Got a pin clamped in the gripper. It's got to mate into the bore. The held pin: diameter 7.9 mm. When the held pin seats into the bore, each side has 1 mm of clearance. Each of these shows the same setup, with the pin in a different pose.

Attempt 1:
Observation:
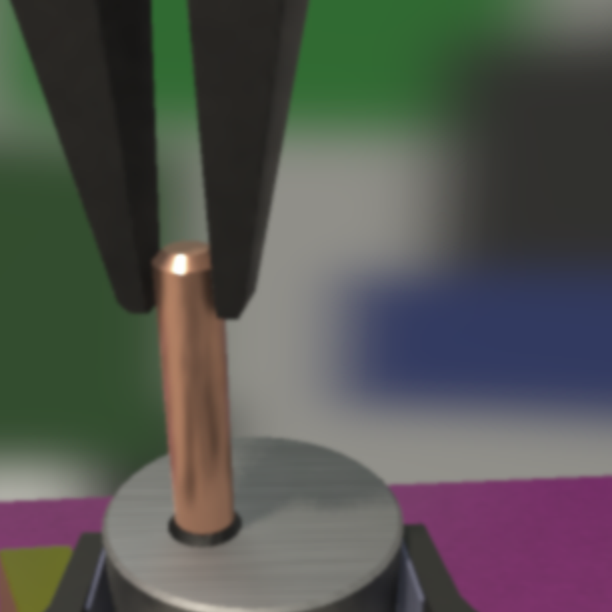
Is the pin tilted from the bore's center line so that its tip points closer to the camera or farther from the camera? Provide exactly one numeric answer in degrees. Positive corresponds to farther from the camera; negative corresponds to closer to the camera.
0

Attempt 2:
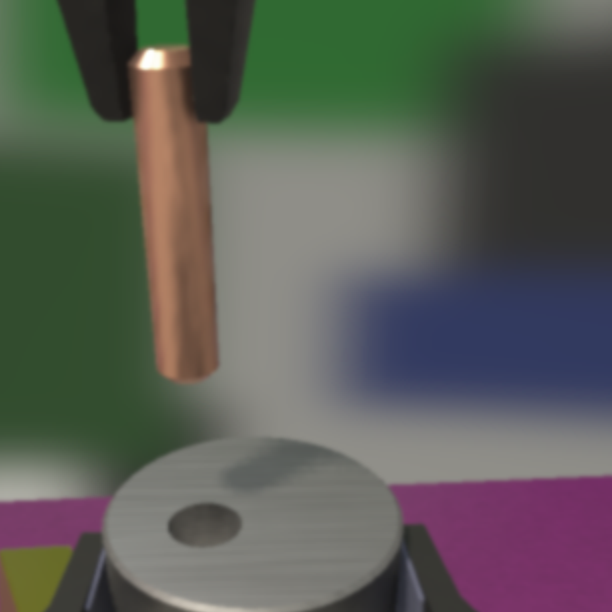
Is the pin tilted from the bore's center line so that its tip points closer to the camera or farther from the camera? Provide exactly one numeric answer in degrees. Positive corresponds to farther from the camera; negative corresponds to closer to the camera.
1

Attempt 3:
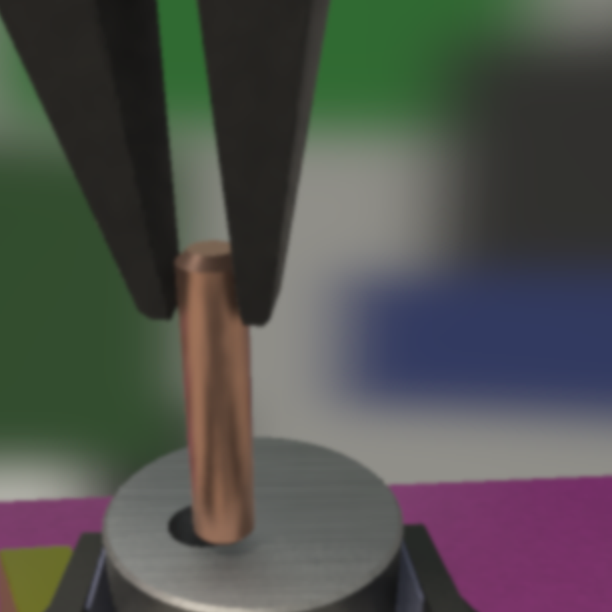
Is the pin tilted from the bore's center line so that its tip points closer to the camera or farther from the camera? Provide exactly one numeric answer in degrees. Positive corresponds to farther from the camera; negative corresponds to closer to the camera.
0

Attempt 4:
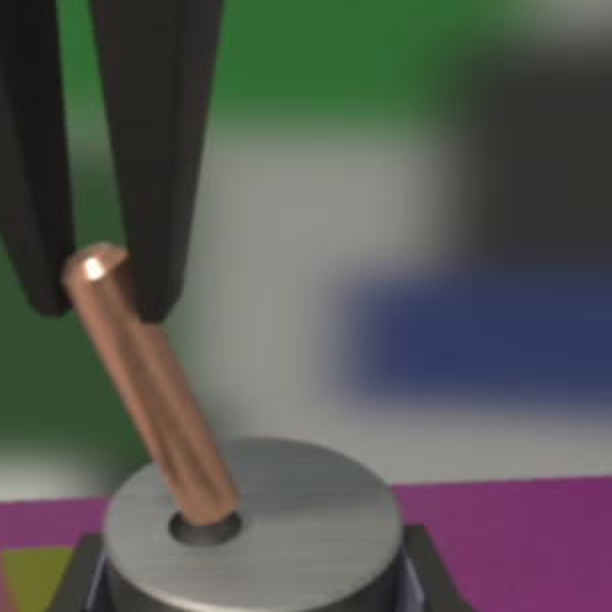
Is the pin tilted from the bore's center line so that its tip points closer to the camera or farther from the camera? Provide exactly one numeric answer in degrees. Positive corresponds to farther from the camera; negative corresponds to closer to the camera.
2

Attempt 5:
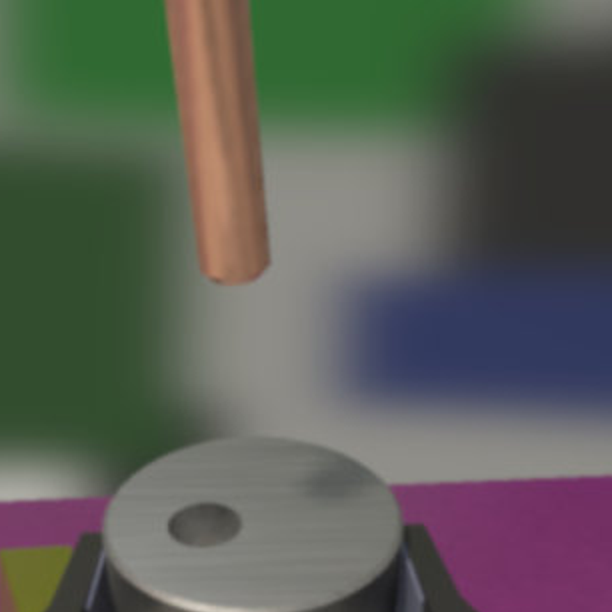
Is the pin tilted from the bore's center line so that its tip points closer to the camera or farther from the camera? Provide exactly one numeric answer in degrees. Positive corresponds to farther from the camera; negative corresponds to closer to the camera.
-1

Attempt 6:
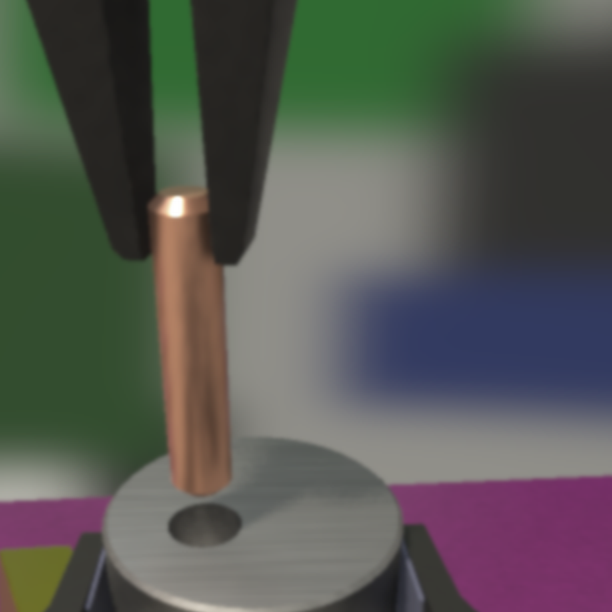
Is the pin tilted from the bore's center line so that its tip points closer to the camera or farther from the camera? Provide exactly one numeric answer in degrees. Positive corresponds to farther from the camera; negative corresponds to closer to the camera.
0

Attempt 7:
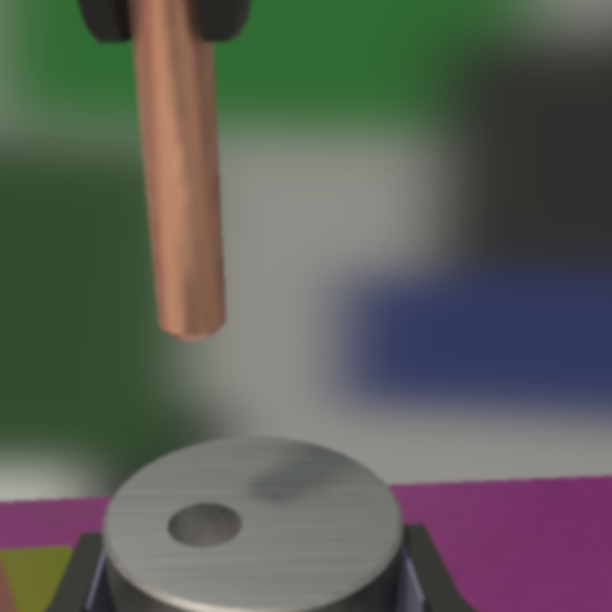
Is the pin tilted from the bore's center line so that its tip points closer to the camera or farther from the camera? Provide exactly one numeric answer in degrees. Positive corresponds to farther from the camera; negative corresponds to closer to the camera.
0
